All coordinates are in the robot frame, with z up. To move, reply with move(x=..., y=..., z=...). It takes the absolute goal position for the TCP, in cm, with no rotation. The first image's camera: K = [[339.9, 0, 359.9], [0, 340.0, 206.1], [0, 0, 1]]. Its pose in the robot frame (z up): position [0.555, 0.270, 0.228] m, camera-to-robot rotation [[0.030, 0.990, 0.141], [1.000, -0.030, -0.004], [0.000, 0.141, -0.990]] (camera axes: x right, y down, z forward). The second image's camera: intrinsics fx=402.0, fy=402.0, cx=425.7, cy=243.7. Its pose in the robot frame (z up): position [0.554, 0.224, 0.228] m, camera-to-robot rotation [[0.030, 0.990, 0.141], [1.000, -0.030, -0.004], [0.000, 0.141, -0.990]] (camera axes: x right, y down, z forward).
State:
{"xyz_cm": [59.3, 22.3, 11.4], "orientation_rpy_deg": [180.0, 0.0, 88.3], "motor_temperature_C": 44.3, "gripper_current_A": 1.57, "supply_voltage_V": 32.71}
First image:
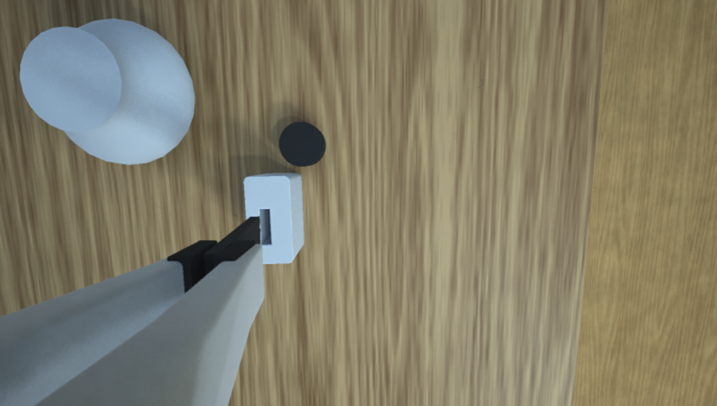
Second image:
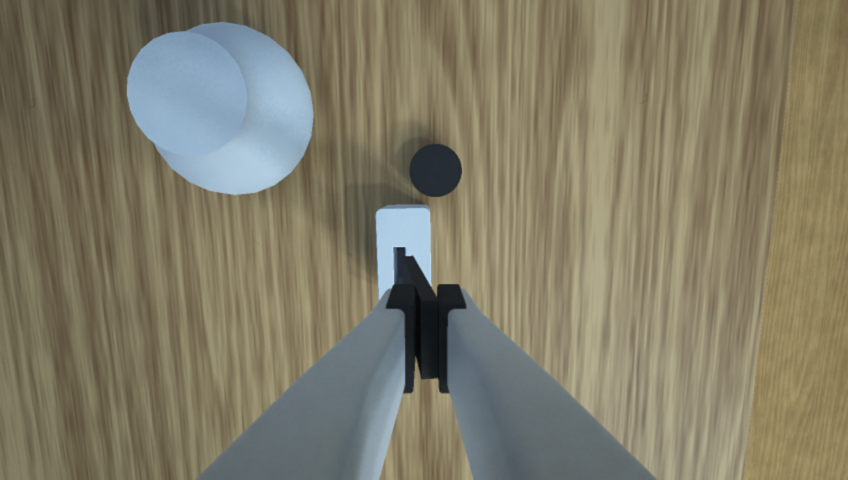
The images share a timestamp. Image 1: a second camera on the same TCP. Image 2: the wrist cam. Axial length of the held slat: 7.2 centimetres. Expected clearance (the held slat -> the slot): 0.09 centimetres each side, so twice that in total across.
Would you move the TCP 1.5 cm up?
move(x=59.3, y=22.3, z=12.9)
